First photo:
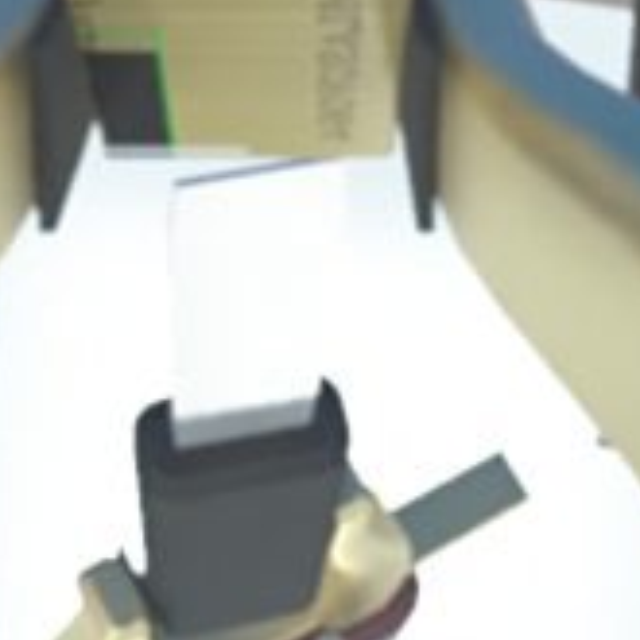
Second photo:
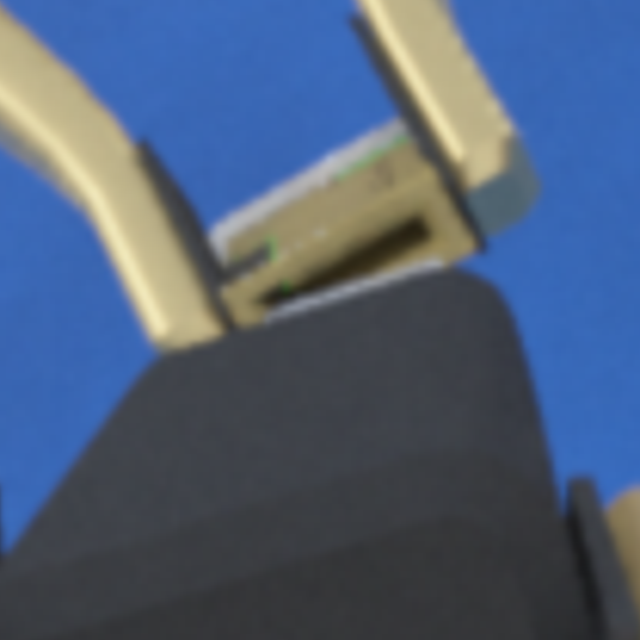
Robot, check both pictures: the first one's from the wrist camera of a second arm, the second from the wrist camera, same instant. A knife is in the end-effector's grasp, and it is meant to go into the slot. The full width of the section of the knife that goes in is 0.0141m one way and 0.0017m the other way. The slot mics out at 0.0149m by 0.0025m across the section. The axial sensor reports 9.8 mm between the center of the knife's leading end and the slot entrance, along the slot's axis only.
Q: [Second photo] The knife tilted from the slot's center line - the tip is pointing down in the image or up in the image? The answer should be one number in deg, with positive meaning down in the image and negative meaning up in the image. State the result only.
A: 1.1

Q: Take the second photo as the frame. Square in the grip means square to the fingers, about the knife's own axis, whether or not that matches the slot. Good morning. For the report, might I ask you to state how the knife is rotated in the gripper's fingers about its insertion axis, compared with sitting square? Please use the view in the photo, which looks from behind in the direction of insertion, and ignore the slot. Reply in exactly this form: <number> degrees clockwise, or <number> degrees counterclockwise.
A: 17.1 degrees counterclockwise

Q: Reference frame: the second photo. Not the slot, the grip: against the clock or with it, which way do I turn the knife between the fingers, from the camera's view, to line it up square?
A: with

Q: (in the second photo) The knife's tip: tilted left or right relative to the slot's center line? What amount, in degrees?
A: right, 4.1°

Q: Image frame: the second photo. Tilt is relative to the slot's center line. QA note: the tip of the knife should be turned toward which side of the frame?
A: Left

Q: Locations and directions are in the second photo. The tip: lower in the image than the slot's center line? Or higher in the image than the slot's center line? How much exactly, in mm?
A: 0.0 mm

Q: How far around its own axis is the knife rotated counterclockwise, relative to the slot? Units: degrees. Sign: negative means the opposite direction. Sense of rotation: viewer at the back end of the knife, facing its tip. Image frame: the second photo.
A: -12.2

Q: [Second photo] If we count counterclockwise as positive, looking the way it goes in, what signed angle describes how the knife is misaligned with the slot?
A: -12.2°
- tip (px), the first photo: (258, 170)
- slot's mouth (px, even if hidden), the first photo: (249, 112)
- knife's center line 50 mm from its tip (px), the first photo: (243, 408)
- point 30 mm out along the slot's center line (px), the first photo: (259, 273)
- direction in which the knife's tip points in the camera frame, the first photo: [0.05, -0.53, -0.85]
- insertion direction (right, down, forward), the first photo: [0.00, -0.48, -0.88]
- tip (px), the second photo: (359, 288)
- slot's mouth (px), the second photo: (349, 272)
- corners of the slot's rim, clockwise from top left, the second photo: (263, 305), (421, 212), (436, 239), (278, 332)
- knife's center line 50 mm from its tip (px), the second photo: (335, 386)
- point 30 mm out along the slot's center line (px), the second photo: (366, 328)
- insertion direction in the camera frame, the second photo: [-0.05, -0.26, 0.96]
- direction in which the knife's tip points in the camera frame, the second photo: [0.02, -0.25, 0.97]
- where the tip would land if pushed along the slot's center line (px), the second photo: (354, 272)
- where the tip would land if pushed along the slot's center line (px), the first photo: (255, 110)
